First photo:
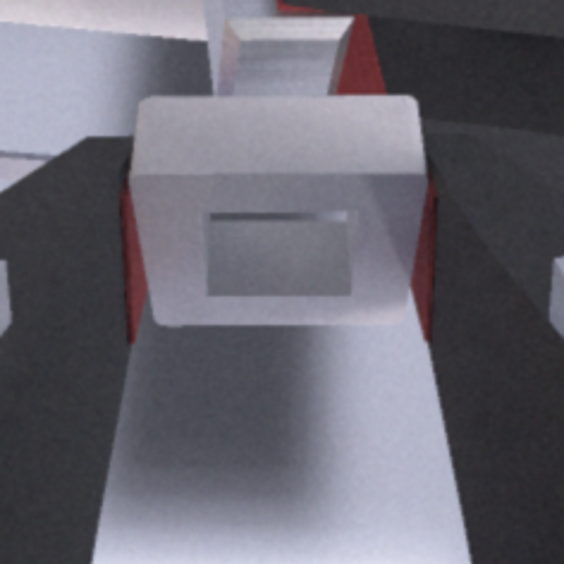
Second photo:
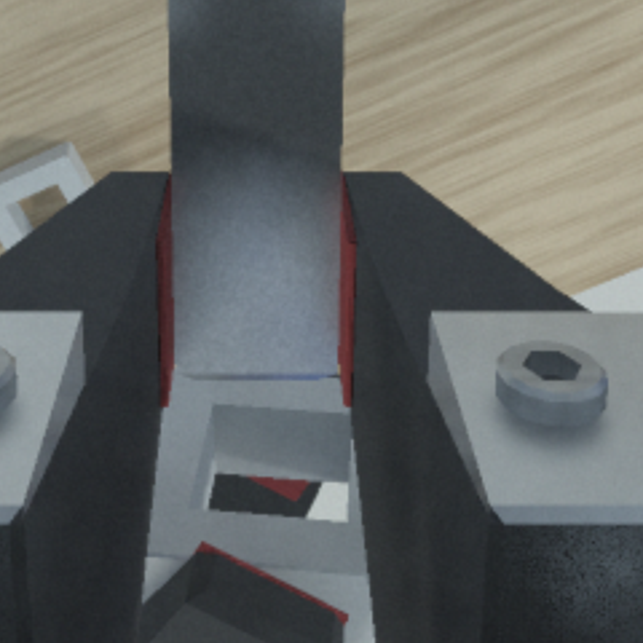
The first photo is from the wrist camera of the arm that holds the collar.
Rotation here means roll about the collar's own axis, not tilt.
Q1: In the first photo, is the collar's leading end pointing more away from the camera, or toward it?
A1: Away
